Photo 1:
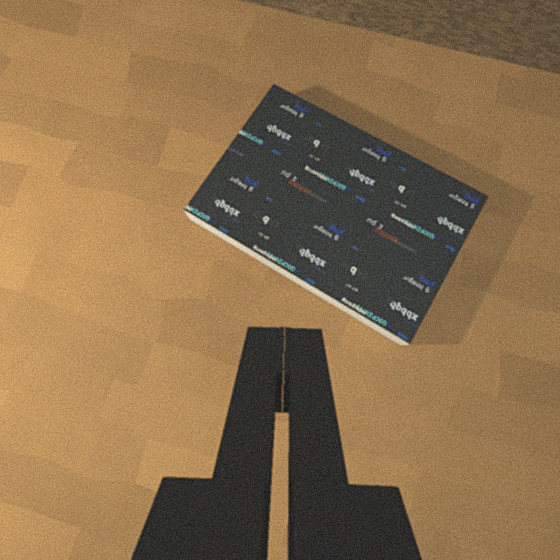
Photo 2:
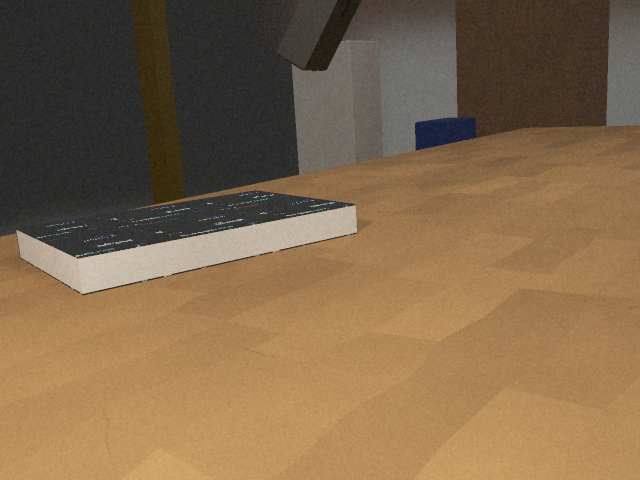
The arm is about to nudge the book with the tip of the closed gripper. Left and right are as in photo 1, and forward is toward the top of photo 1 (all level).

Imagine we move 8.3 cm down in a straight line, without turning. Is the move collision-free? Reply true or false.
true
